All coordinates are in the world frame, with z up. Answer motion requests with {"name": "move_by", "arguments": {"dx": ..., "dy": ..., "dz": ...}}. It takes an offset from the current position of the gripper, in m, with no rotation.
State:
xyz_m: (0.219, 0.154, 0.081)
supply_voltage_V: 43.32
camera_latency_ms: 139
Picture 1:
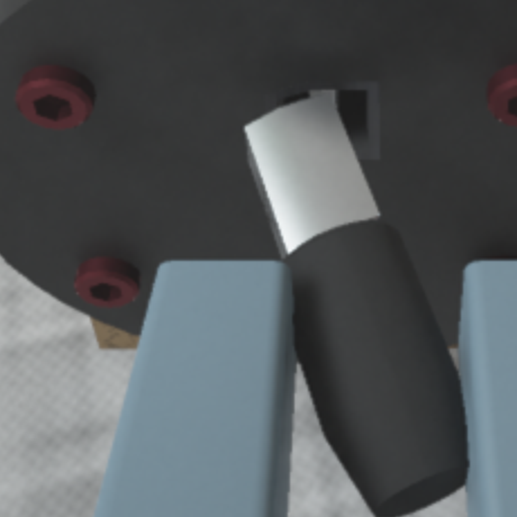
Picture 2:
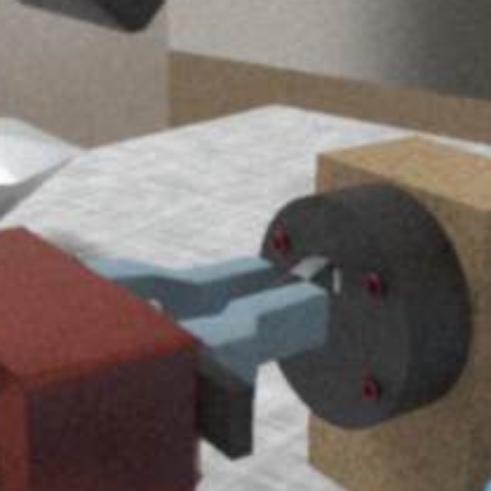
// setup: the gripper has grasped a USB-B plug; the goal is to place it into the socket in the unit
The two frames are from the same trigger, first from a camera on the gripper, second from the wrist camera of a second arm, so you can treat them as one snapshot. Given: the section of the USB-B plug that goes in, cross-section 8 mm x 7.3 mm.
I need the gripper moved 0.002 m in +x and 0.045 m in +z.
{"name": "move_by", "arguments": {"dx": 0.002, "dy": 0.000, "dz": 0.045}}
